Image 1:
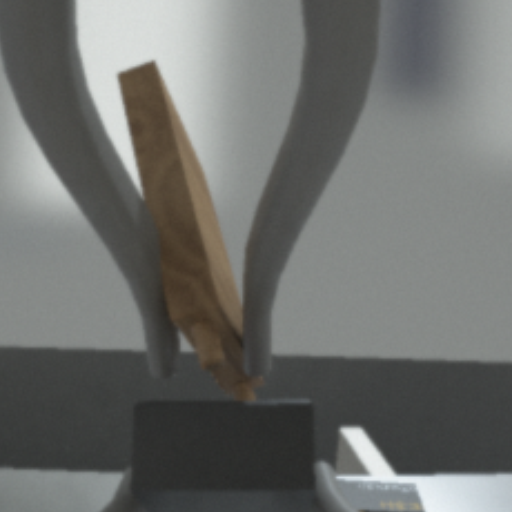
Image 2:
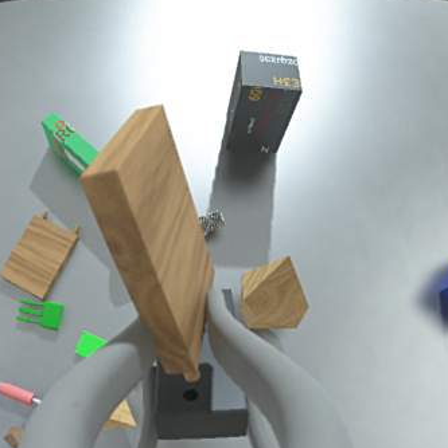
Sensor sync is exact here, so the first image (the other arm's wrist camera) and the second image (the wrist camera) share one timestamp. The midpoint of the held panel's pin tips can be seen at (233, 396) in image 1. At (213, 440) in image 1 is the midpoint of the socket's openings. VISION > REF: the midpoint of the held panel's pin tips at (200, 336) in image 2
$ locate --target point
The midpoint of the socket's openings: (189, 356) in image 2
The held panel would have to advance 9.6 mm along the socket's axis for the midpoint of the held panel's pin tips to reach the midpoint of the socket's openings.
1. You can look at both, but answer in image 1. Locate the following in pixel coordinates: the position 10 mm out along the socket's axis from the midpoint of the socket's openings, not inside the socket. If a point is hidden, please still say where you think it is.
(214, 394)
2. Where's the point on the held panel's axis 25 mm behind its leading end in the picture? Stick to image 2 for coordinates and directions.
(180, 282)
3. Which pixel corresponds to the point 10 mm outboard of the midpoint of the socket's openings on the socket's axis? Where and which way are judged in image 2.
(188, 336)
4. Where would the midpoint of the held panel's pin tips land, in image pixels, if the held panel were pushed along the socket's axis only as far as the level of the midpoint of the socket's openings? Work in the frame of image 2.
(201, 355)
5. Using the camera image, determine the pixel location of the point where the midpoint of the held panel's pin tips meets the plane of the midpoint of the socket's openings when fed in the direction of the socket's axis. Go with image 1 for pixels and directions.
(233, 440)
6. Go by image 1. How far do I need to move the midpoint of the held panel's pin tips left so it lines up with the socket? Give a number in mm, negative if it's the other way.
4
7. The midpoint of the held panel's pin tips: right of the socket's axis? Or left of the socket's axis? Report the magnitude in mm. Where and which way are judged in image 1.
4 mm right
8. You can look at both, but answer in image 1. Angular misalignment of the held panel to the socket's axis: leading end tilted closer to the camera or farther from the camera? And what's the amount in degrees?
1° closer
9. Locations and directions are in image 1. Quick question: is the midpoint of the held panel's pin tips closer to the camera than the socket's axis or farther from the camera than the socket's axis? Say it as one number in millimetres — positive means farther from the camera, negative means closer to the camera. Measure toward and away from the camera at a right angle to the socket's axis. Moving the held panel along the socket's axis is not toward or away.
0
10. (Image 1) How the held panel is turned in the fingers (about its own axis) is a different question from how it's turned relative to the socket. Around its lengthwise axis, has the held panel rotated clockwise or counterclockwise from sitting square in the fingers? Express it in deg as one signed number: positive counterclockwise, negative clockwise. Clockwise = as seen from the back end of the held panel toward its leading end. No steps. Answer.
-10
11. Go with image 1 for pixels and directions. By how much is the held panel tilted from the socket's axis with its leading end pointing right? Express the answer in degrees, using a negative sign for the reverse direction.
14
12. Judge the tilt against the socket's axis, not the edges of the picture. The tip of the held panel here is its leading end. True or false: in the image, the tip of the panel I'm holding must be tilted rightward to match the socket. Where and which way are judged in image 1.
False
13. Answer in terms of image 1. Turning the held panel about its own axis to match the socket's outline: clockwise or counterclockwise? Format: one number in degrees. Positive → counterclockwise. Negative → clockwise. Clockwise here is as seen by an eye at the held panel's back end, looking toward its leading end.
10
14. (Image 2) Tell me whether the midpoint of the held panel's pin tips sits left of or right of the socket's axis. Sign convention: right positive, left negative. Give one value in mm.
4
